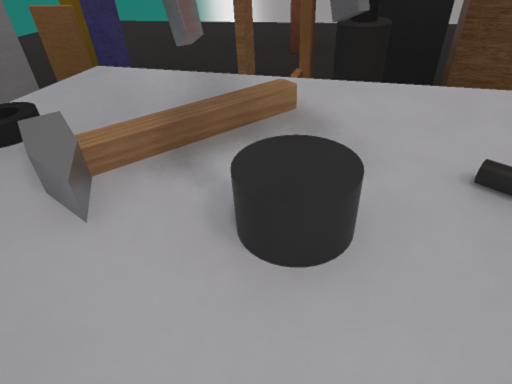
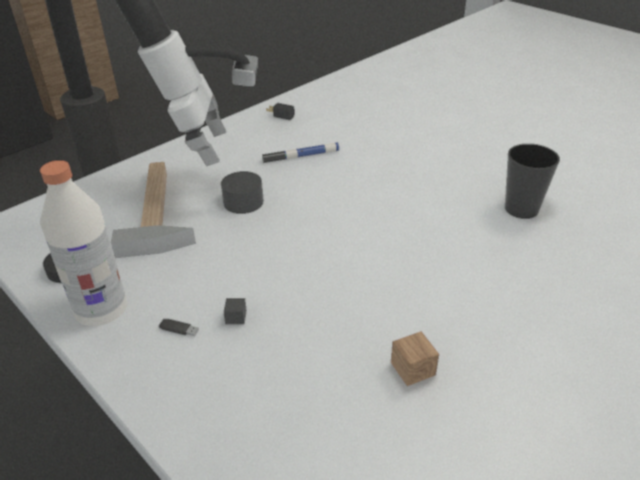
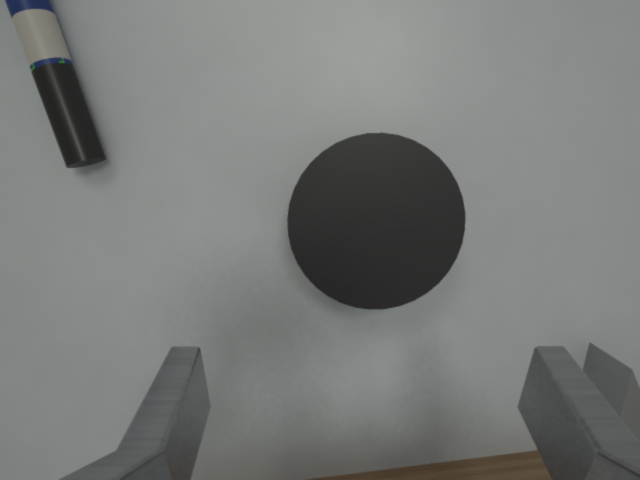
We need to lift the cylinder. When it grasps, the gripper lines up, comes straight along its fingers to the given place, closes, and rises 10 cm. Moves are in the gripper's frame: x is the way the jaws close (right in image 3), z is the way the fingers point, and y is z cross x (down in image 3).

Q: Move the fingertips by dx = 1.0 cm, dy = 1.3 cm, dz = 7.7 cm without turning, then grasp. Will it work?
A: Yes
